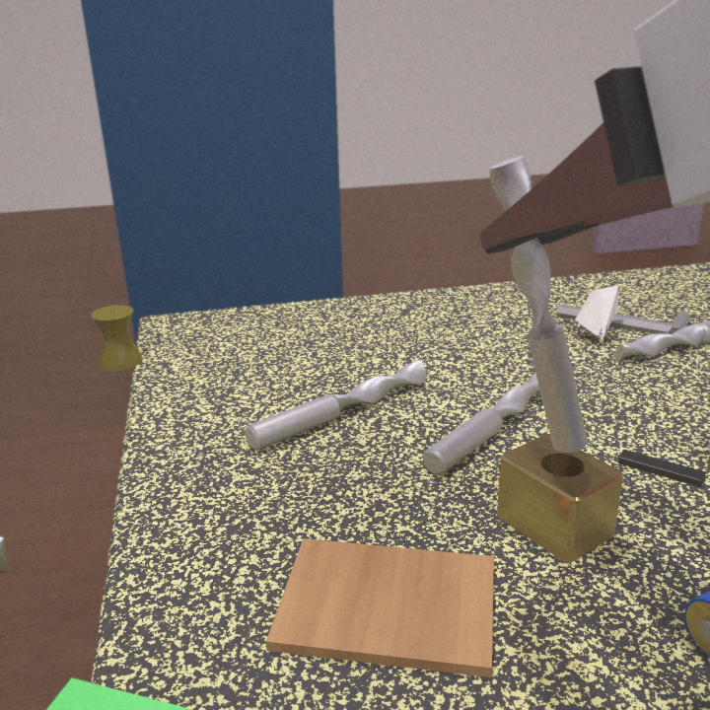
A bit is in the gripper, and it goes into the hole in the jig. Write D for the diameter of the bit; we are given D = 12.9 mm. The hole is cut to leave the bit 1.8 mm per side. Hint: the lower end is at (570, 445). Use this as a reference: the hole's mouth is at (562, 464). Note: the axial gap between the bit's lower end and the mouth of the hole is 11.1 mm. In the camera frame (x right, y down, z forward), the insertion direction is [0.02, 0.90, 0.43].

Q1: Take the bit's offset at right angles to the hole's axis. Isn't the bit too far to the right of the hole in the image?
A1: Yes
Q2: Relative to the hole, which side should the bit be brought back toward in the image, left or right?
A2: Left
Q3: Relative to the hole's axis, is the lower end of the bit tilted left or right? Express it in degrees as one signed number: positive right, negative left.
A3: 16
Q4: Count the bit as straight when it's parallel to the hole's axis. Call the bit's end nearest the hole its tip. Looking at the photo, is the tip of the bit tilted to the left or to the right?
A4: To the right.
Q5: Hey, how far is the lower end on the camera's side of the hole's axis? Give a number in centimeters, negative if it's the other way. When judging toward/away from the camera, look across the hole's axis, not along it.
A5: 0.4
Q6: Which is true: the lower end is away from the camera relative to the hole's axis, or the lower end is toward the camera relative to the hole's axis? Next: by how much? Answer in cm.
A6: 0.4 cm toward
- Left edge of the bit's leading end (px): (557, 447)
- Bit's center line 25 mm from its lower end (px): (557, 388)
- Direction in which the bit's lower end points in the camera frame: [0.29, 0.88, 0.37]
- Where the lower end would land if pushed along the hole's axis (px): (568, 470)
